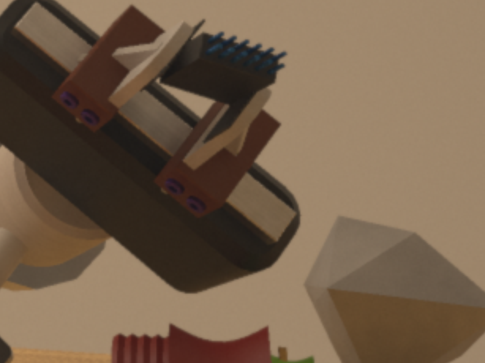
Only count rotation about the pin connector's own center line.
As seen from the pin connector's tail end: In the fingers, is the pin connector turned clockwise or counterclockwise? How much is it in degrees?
clockwise, 25 degrees

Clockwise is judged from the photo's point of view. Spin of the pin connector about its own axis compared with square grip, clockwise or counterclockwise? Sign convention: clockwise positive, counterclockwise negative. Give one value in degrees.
-25

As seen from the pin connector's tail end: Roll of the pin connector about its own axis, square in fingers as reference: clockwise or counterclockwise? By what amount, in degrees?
clockwise, 25 degrees

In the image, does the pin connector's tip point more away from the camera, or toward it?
toward
